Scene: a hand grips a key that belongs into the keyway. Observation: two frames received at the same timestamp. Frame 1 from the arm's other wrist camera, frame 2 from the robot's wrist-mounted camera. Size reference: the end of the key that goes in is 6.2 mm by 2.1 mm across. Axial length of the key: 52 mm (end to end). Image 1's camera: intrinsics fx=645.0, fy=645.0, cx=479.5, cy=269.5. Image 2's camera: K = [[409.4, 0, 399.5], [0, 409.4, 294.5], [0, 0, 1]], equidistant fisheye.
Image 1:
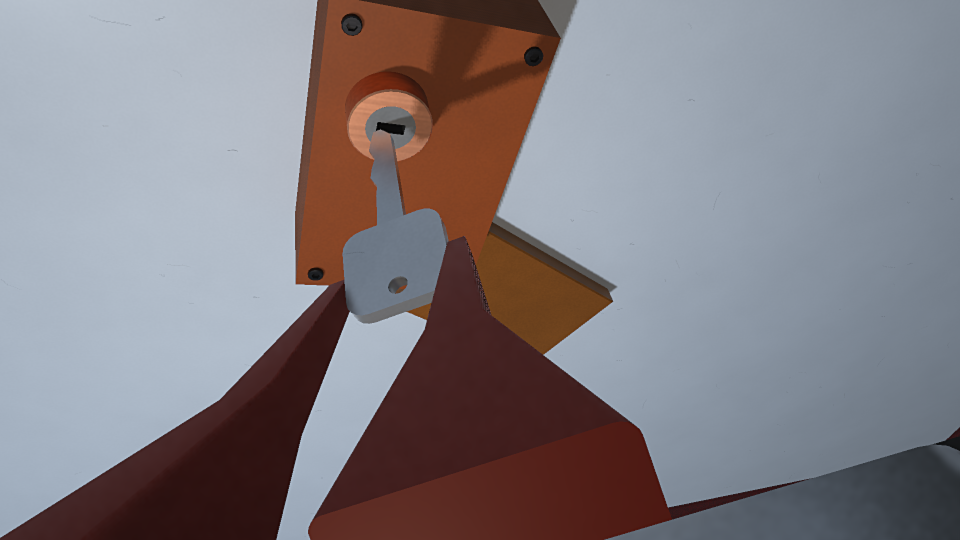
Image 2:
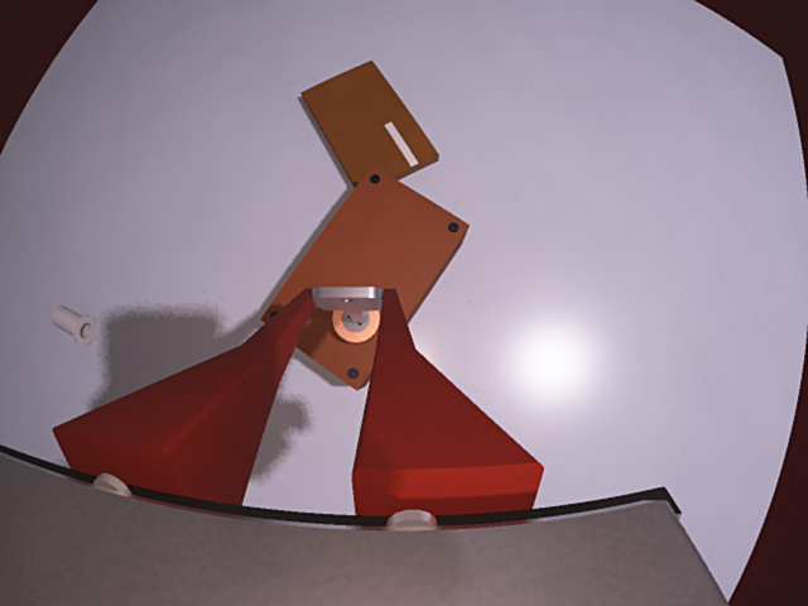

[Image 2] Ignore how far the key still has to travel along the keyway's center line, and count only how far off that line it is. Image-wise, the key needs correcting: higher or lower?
Higher
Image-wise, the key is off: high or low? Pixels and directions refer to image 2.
Low
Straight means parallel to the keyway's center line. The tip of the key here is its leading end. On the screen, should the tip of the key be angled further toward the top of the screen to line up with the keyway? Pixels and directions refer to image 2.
Yes
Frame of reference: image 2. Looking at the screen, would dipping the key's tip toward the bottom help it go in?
No
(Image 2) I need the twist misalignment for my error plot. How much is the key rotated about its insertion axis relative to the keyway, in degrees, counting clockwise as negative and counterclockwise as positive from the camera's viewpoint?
34°
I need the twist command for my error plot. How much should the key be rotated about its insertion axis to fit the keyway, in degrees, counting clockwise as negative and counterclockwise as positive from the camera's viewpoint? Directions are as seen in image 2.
-34°
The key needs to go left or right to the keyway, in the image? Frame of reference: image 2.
Left
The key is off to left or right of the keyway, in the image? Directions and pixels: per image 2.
Right
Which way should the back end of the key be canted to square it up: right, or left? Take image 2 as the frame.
It should be canted left.
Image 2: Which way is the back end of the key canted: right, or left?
It's canted right.
